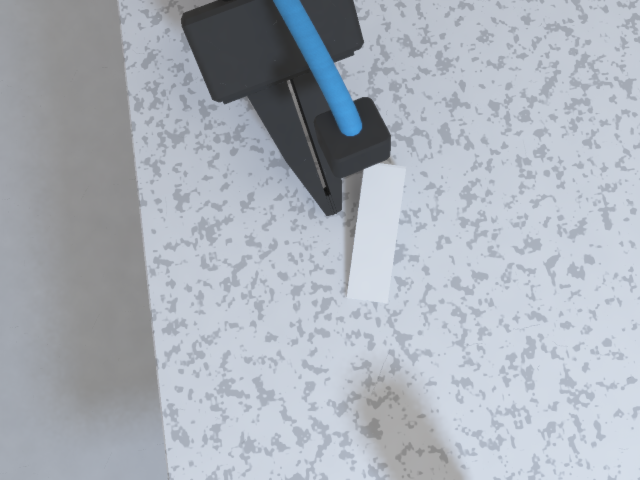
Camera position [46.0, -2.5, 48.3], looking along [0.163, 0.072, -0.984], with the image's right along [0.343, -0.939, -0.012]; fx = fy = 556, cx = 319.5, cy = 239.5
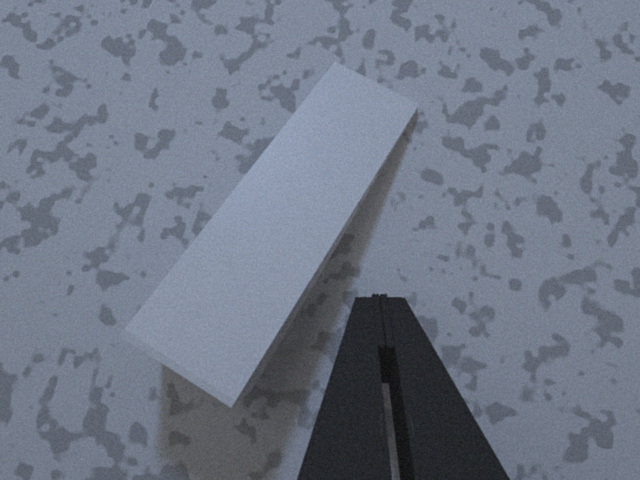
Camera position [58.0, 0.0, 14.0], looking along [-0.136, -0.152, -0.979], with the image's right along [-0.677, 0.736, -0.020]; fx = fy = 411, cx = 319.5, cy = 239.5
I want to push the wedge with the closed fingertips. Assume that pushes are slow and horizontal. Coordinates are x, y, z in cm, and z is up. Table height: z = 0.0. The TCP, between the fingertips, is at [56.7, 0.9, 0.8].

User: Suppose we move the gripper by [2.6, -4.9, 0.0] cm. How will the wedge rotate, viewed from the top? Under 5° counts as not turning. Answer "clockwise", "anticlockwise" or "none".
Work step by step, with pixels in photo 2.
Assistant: The push goes from [377, 312] to [209, 268].
In photo 2, it goes mostly left.
The center of mass is at [269, 247].
The push's line passes below the center of mass.
Pushing left, below the center of mass, turns it clockwise.
Answer: clockwise
